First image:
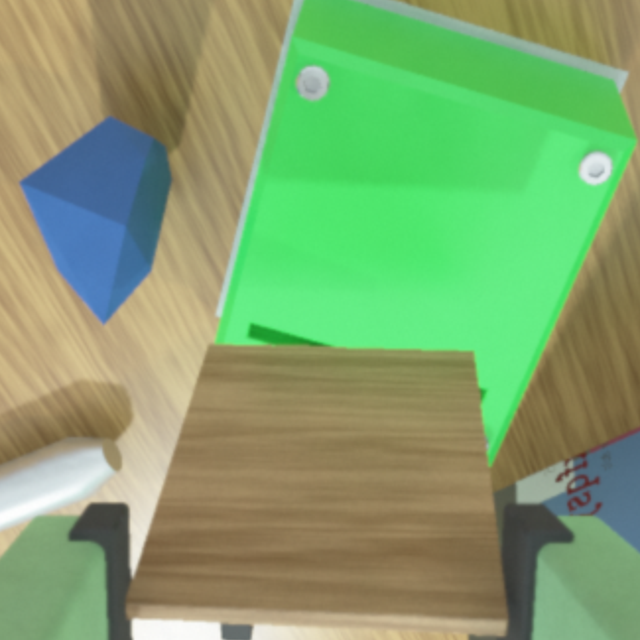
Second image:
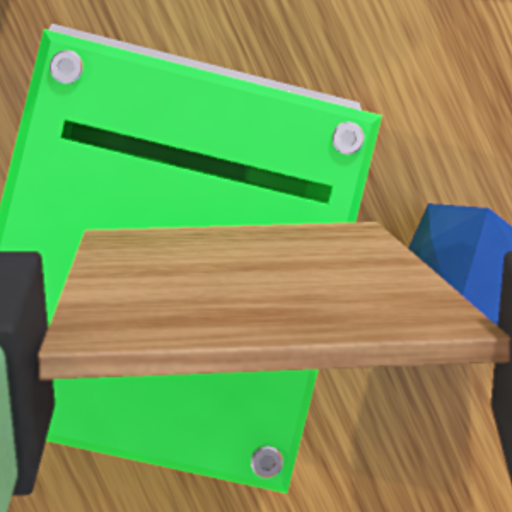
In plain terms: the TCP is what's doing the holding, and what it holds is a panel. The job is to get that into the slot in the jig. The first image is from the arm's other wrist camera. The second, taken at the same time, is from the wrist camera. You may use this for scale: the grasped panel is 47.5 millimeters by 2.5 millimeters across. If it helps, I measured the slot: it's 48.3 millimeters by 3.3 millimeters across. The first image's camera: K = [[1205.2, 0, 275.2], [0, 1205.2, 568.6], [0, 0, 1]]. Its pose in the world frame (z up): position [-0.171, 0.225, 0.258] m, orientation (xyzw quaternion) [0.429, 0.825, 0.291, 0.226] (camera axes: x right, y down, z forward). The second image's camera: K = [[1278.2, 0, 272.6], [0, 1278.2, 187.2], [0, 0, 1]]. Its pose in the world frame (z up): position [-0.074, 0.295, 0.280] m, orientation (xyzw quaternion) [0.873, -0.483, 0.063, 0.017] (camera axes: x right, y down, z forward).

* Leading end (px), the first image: x=340, y=353
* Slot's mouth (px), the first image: x=367, y=363
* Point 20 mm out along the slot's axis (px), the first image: x=362, y=417
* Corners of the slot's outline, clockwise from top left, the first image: x=250, y=322, x=487, y=390, x=481, y=404, x=246, y=337
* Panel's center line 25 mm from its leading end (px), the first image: x=334, y=416
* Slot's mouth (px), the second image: x=198, y=162
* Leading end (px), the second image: x=232, y=233
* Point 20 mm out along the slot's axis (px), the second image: x=204, y=165
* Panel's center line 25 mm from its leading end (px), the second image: x=242, y=260
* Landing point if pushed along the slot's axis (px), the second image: x=225, y=225
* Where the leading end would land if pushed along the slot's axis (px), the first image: x=345, y=310

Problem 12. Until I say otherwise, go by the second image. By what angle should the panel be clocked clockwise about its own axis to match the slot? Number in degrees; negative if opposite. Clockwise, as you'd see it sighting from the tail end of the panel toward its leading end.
15

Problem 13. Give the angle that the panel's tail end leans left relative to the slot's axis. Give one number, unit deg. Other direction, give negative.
1

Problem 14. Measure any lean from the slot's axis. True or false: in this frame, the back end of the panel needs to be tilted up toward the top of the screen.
True

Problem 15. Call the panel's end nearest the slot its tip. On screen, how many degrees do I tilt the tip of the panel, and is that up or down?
4°, down

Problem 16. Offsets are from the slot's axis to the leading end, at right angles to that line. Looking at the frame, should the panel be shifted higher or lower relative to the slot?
Higher

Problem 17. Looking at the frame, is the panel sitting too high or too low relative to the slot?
Too low

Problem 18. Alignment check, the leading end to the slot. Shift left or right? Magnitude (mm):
4.7 mm left

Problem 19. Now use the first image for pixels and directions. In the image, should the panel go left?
No
